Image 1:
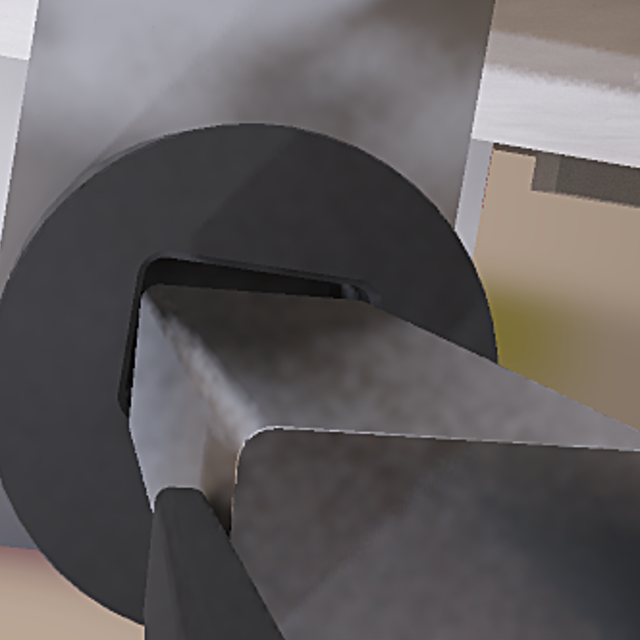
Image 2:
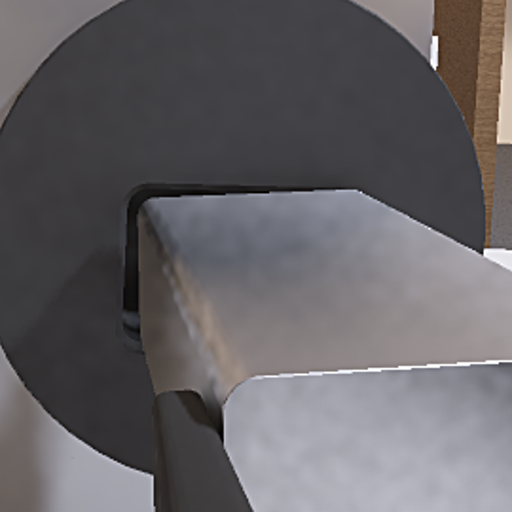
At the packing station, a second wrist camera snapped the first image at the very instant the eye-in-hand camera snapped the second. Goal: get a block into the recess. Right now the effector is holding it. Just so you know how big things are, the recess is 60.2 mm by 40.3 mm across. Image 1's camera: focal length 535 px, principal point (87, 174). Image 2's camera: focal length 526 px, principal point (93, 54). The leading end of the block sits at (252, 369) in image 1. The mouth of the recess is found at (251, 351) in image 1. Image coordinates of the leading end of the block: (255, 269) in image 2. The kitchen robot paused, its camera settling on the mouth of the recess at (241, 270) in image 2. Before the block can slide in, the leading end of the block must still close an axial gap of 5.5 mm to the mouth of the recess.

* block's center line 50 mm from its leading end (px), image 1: (375, 502)
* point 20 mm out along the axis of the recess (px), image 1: (285, 384)
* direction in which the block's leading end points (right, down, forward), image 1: [-0.06, -0.03, 1.00]
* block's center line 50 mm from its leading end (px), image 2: (374, 414)
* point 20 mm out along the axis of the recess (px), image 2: (272, 310)
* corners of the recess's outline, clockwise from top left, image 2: (129, 190), (358, 196), (349, 347), (122, 346)
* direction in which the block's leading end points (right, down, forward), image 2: [-0.06, -0.03, 1.00]
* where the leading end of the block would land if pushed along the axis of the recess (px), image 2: (247, 260)
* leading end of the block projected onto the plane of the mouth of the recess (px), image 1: (244, 361)
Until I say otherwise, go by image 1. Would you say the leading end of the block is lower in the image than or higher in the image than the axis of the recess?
lower
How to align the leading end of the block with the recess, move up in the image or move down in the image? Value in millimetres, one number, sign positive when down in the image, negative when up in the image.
-2.5
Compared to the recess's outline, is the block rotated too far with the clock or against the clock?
against
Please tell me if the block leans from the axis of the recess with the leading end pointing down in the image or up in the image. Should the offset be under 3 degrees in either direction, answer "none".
none
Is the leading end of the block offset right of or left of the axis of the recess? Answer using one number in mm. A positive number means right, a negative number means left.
-1.8
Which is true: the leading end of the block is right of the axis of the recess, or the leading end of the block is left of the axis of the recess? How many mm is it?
left, 1.8 mm
